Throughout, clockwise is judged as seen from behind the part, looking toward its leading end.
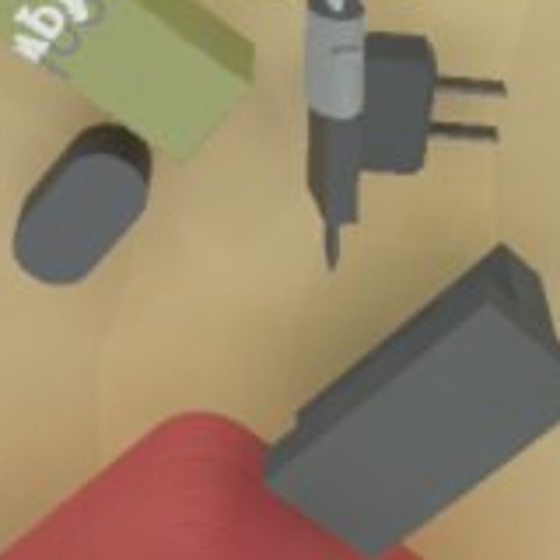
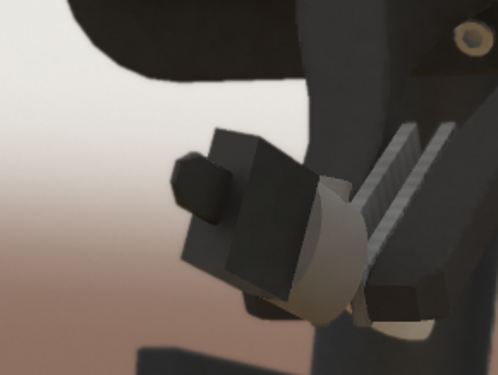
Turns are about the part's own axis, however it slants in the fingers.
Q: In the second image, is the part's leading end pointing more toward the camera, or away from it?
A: Toward

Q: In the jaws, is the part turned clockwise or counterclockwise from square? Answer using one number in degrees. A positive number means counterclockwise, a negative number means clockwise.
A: +11.2
